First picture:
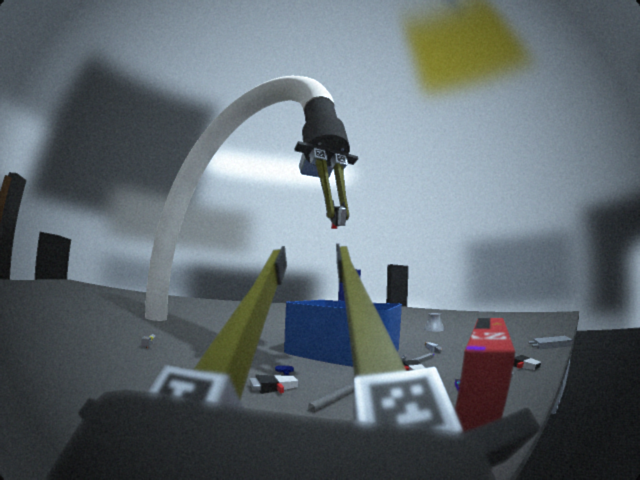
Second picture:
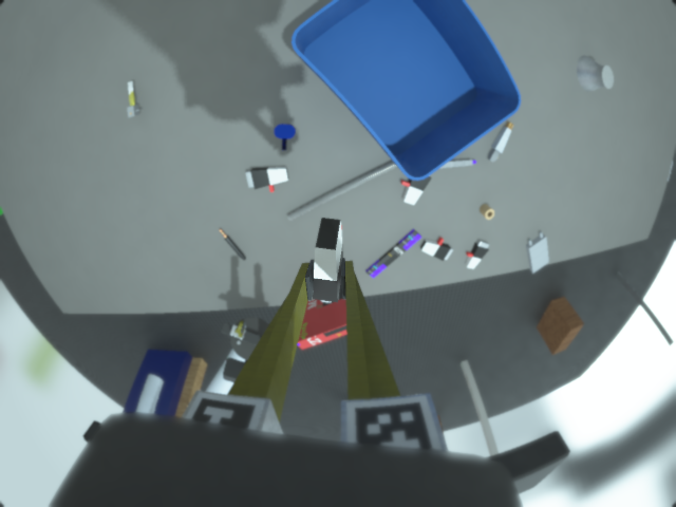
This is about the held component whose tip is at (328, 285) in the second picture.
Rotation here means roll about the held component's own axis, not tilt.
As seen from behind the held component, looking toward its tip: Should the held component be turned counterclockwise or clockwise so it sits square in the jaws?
Counterclockwise

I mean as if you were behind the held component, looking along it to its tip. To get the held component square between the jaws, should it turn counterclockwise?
Yes

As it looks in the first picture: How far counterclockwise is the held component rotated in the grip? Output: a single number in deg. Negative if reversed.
9

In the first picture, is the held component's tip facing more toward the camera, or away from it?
Toward

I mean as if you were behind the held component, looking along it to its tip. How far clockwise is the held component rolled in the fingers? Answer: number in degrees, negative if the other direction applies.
9
